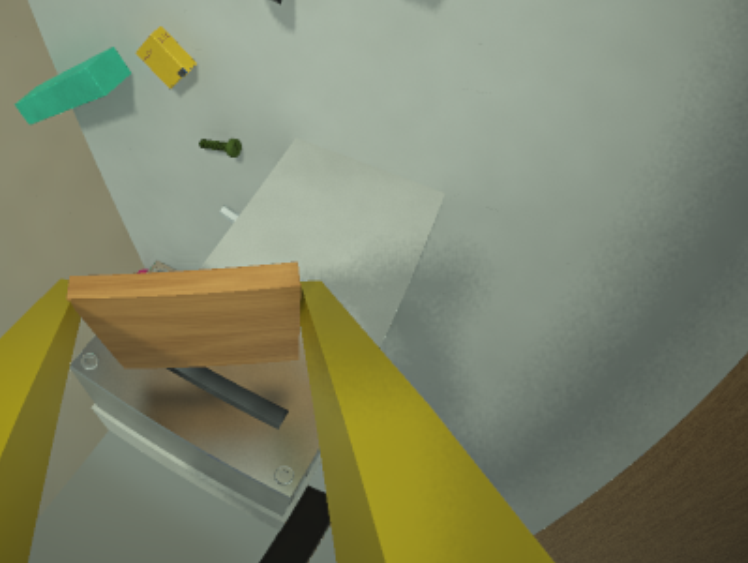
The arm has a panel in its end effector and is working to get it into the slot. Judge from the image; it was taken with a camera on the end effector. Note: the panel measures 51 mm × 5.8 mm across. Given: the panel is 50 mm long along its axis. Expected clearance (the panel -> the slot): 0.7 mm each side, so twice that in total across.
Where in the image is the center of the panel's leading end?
(210, 357)

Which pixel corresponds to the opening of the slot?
(211, 382)

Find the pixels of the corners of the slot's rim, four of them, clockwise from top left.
(151, 336), (289, 410), (278, 429), (138, 352)

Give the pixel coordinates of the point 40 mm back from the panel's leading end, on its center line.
(187, 301)

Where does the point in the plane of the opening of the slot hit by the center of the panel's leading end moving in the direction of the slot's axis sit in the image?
(213, 379)

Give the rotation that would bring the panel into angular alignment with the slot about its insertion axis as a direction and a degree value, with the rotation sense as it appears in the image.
clockwise 33 deg

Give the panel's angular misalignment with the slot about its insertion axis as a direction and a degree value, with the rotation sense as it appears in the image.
anticlockwise 33 deg

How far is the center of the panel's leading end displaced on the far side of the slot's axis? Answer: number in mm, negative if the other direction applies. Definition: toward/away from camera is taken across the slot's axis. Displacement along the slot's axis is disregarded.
0.9

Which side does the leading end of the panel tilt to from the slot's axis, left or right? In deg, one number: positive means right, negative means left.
5

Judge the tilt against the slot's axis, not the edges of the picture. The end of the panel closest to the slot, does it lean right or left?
It leans right.

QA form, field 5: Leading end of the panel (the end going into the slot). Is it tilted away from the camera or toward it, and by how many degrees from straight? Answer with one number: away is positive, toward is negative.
4°

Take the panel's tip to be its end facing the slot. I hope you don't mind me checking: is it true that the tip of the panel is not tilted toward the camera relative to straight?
Yes

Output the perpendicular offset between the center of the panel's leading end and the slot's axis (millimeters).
1.3 mm
